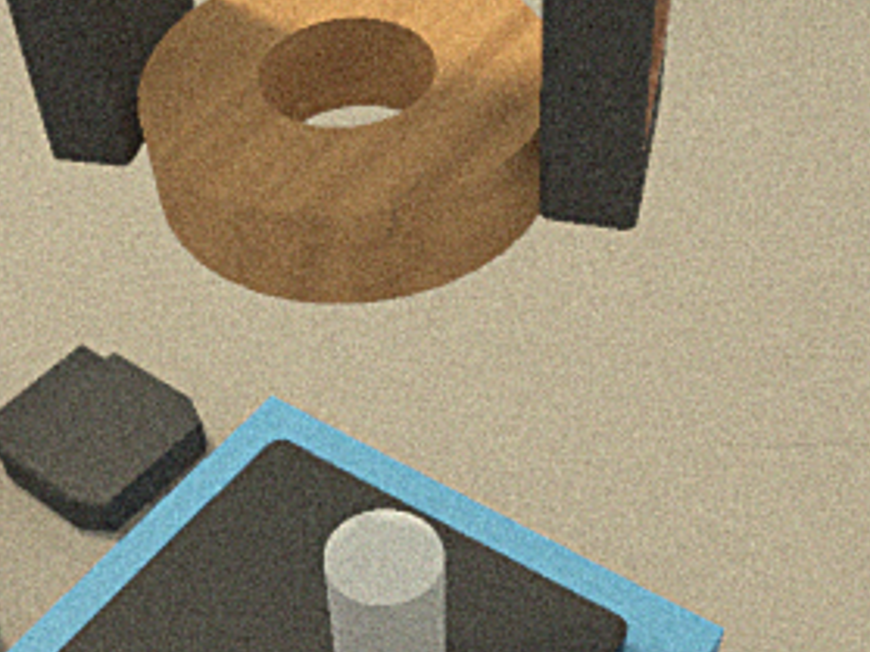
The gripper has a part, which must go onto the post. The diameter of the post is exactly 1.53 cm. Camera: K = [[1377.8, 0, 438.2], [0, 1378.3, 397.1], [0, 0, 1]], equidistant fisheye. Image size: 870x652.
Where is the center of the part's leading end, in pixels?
(356, 159)
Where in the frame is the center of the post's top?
(383, 556)
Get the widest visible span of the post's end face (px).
120 px
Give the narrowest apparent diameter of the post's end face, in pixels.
95 px
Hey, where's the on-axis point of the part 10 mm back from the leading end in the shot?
(347, 77)
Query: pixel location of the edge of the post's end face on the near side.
(387, 605)
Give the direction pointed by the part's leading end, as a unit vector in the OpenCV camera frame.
[0.04, 0.62, 0.78]
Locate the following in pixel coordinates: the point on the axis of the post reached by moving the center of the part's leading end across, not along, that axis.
(358, 159)
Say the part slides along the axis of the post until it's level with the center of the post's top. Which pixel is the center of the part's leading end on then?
(382, 556)
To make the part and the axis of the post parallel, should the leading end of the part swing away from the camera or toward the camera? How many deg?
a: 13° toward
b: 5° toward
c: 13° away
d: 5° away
b
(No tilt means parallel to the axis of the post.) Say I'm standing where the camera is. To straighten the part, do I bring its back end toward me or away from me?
Away
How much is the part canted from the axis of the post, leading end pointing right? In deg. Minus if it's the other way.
+2
